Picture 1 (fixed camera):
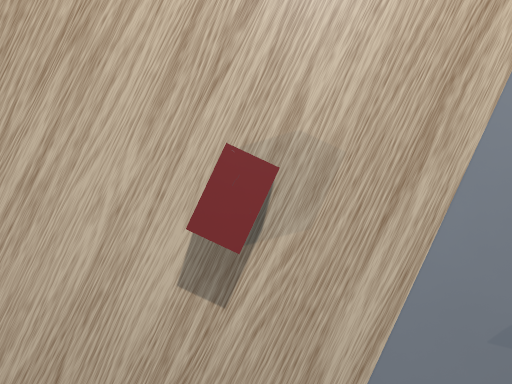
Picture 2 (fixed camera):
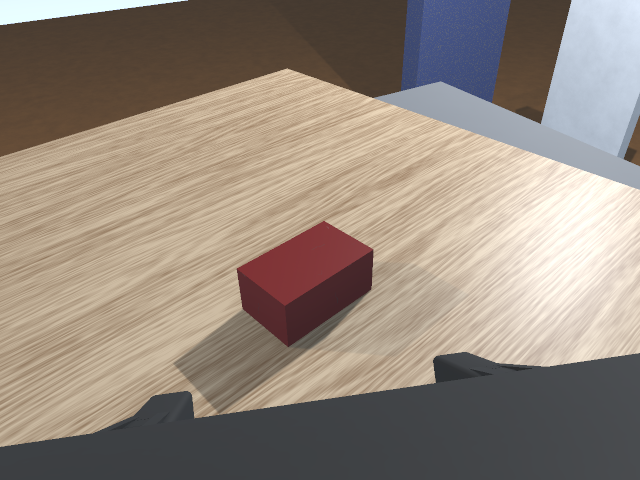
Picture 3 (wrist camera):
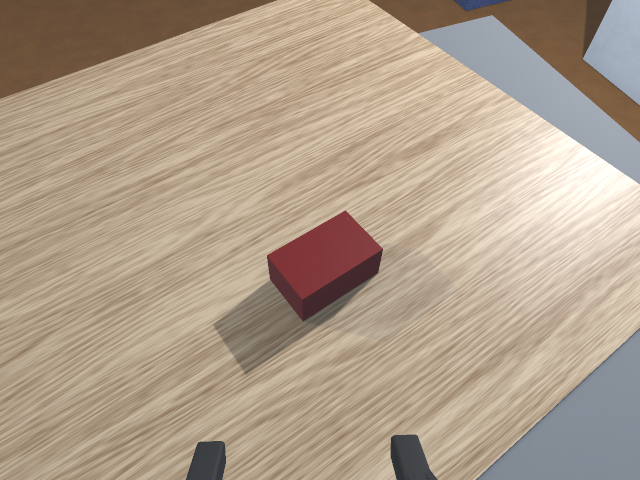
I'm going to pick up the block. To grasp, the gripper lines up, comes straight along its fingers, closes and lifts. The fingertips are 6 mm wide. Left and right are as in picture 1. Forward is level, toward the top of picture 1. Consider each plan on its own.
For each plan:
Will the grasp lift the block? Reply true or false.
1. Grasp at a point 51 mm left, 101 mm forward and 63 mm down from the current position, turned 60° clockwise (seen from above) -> true
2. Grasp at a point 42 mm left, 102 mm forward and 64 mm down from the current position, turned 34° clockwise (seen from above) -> false
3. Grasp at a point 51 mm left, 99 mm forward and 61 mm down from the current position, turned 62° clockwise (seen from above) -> true
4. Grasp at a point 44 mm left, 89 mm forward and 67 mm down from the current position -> false
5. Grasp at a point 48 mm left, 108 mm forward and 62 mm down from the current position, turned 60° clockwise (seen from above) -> true
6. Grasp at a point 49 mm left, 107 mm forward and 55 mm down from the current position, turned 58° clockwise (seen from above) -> true
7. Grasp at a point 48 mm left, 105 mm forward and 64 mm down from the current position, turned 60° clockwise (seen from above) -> true
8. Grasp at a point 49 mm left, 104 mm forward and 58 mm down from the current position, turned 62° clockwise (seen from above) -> true
